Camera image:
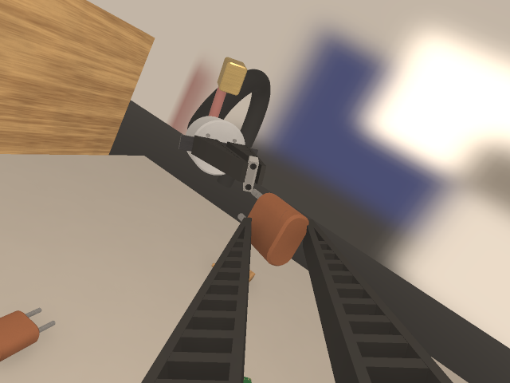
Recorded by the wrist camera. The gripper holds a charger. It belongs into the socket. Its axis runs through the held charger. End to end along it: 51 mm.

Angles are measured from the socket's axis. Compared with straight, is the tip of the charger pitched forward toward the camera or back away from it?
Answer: The tip is pitched forward toward the camera.

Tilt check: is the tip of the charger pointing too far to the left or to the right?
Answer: left

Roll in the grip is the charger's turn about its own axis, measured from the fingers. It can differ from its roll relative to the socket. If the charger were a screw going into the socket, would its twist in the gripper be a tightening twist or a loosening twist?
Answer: It would be a tightening twist of 31.9 degrees.

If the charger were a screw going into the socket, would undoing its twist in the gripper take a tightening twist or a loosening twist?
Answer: It would take a loosening twist of 31.9 degrees.

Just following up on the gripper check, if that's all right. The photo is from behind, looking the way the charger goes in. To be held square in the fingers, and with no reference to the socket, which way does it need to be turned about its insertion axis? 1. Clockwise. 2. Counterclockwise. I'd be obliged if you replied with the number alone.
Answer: 2

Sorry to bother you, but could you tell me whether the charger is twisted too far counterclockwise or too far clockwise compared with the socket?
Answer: Clockwise

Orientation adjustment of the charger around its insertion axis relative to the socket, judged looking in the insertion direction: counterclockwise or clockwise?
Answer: counterclockwise

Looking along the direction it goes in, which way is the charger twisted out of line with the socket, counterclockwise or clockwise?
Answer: It's twisted 18.5° clockwise out of line.

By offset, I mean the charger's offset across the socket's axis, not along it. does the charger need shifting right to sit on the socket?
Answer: yes

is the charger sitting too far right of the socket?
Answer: no
